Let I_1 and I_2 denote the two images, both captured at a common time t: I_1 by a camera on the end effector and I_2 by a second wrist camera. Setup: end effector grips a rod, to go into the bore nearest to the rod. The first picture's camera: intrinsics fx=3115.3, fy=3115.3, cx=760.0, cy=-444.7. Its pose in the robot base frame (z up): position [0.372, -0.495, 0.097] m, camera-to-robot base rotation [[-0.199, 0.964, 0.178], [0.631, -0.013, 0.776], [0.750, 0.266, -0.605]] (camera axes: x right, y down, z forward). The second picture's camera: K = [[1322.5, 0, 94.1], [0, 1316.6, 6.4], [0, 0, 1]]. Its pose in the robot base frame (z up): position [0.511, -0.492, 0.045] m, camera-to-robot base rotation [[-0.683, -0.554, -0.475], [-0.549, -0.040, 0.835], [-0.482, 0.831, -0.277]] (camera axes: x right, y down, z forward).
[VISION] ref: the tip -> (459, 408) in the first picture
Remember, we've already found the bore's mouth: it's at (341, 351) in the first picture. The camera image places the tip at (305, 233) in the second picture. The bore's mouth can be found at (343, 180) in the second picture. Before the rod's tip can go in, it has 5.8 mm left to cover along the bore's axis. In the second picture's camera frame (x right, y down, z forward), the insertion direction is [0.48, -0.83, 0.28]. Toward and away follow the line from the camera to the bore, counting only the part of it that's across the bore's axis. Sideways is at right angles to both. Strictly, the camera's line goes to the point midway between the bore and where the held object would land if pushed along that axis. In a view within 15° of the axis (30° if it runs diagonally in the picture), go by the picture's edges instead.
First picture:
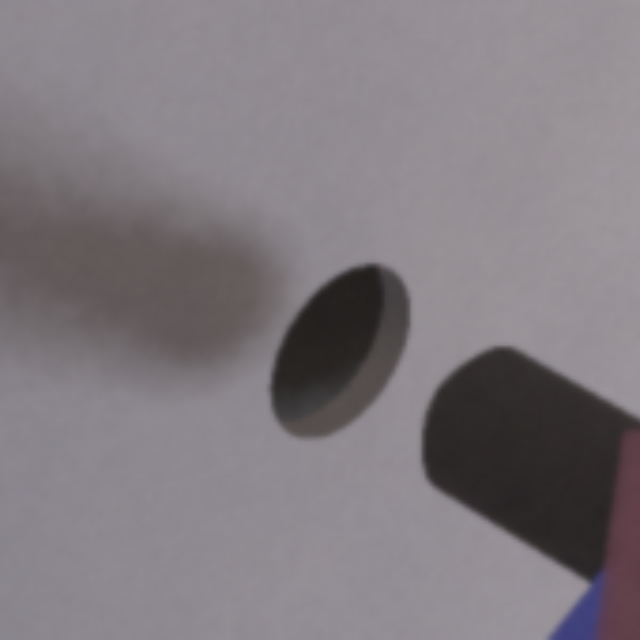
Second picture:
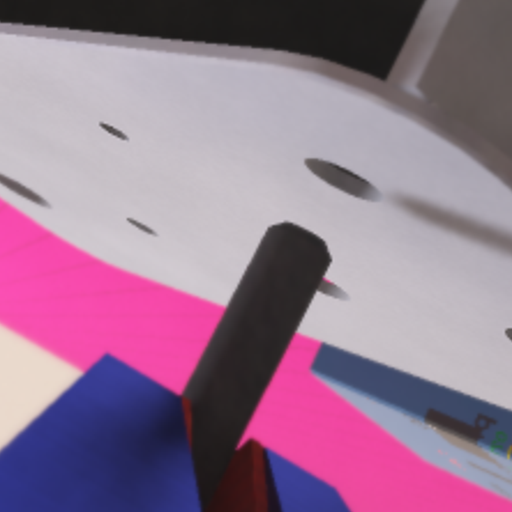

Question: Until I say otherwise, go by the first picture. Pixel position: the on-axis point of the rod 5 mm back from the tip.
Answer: (548, 460)
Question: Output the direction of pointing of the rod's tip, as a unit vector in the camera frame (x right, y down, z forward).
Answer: [-0.77, -0.26, 0.59]
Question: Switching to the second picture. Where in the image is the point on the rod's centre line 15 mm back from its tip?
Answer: (227, 384)
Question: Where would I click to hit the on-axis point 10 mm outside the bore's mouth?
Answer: (294, 278)
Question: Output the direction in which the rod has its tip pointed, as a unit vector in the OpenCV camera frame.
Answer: [0.49, -0.83, 0.25]
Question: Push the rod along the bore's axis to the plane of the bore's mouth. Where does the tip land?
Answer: (333, 177)
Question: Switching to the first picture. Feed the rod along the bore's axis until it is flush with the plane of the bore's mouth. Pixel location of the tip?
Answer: (363, 348)
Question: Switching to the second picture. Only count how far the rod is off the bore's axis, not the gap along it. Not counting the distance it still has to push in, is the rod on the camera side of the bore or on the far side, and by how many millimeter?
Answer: On the far side, 0.8 mm.
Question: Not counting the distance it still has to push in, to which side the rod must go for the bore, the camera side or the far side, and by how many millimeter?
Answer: To the camera side, 0.8 mm.
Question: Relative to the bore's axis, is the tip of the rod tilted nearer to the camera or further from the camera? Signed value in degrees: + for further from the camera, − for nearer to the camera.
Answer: -1
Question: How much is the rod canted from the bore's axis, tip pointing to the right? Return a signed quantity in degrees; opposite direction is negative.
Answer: 1
